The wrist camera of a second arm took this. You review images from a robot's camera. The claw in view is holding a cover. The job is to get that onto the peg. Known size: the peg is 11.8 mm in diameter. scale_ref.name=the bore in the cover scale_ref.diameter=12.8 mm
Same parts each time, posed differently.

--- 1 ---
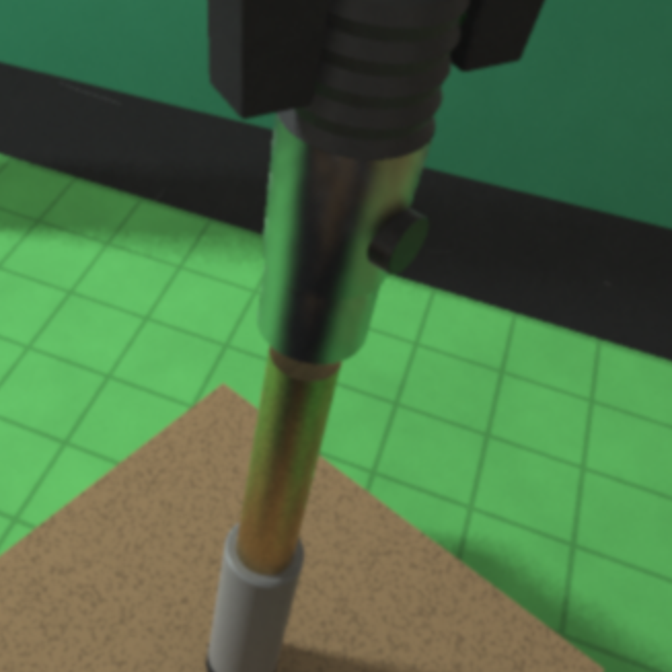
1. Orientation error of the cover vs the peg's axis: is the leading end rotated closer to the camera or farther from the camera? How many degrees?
0°
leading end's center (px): (311, 324)
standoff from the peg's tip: 6.5 mm

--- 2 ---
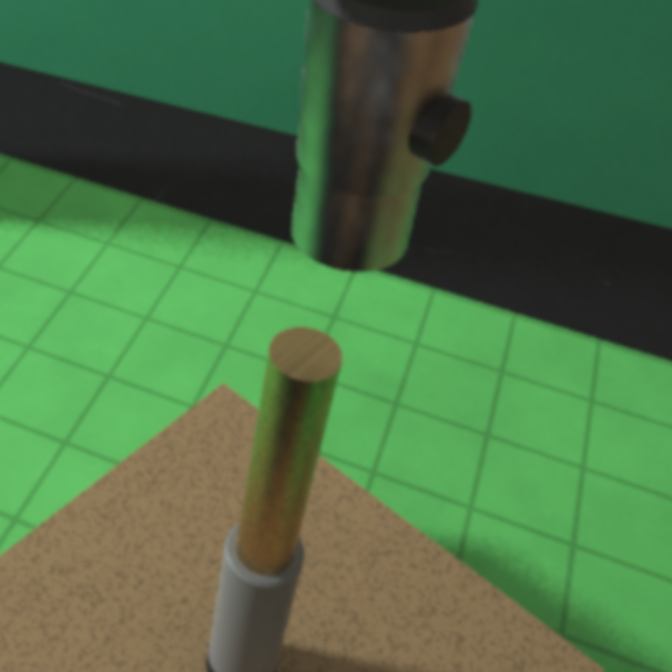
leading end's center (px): (349, 234)
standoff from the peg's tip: 21.0 mm

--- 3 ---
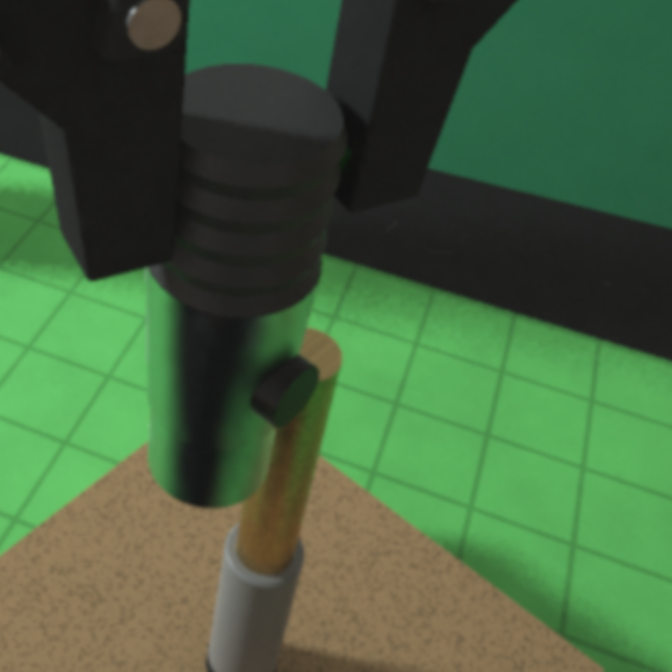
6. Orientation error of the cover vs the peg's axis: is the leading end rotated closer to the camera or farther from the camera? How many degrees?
0°
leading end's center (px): (208, 458)
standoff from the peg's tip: 0.2 mm
